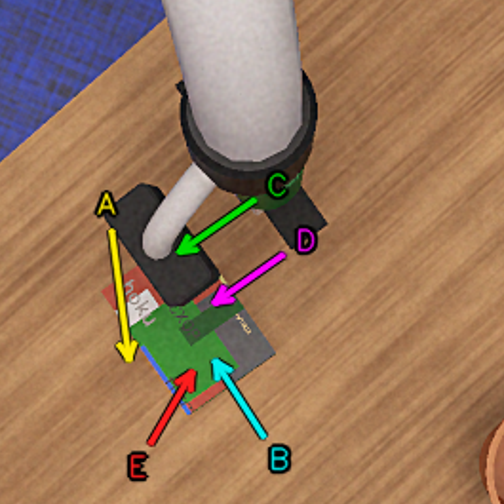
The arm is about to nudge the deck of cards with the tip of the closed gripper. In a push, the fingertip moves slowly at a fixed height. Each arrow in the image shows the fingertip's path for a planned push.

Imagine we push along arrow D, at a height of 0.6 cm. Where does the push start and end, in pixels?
From (282, 255) to (215, 302)

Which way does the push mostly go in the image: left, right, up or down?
left

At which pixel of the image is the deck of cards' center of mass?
(189, 322)

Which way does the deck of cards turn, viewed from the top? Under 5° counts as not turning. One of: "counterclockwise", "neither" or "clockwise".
neither
